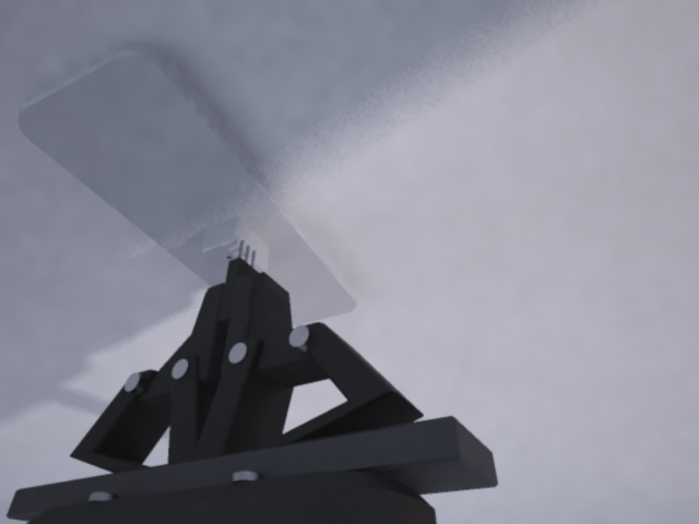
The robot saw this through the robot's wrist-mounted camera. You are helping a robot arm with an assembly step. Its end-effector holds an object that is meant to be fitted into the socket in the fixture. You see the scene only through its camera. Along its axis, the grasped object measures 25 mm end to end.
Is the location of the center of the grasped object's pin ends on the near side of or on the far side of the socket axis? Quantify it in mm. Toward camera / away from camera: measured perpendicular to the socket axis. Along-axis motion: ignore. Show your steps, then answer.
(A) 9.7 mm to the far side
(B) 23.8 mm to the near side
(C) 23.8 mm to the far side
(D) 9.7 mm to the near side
Leading end at (248, 246), socket at (234, 262)
Gap along the axis ≈ 1.1 mm
Pushed straight in, it lands at (249, 243)
Its miss has a component of 21.1 px to the near side
Scale that way ≈ 2.17 px/mm
Offset = 21.1 / 2.17 = 9.7 mm
Answer: D
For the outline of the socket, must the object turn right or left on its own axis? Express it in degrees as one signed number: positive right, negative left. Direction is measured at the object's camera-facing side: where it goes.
+4
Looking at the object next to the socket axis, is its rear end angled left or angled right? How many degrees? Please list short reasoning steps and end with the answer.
Leading end at (248, 246)
10 mm back along its center line: (243, 276)
If it were straight, that would be at (243, 276)
The difference has a component of 0.0 px left
At about 3.98 px/mm, that's 0.0 / 3.98 = 0.0 mm
Its rear end leans asin(0.0 / 10) = 0° that way
Answer: 0°
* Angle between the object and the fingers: 0°
